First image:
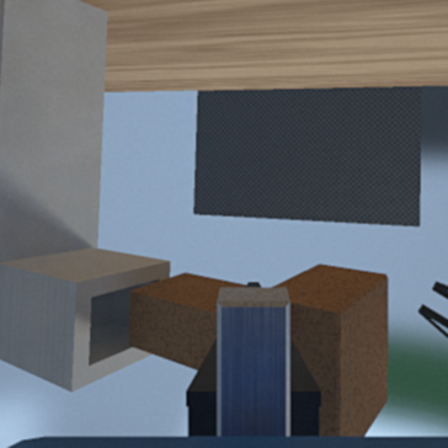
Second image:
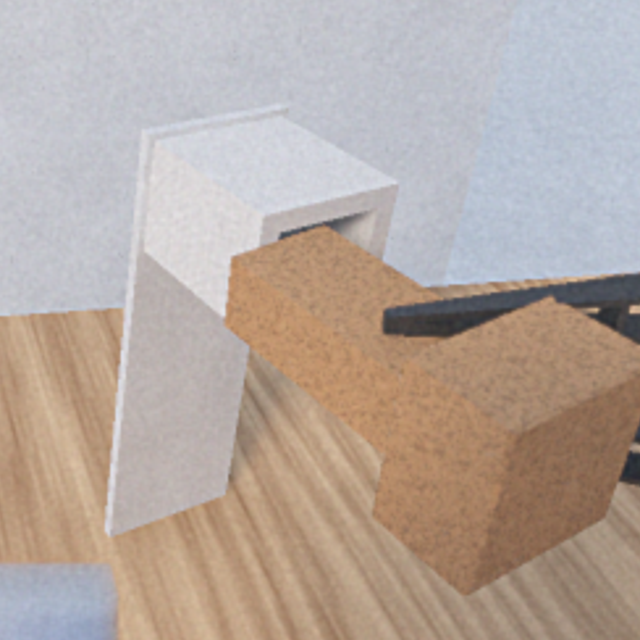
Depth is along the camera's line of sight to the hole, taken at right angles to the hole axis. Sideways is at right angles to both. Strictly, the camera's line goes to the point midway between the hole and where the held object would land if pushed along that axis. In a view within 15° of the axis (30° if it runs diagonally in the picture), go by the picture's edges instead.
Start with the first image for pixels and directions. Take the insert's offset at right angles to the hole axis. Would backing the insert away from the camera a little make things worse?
Yes
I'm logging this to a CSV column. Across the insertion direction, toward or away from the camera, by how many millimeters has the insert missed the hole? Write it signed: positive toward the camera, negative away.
-16.1
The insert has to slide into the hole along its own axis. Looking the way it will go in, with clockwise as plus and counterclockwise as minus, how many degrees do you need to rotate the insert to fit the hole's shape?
+3°
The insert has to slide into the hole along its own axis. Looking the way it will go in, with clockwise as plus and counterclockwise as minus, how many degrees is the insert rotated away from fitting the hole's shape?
-3°
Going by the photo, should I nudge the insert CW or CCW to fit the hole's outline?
Nudge it 3° CW.
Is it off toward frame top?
Yes
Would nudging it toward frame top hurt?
Yes
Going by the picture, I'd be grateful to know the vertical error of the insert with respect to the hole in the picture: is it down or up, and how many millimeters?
Up, 7.9 mm
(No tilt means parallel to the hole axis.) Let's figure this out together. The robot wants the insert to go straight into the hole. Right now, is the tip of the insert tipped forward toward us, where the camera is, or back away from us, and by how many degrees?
Back away from us, 2 degrees.
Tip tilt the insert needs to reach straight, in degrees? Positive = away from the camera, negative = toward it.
-2°
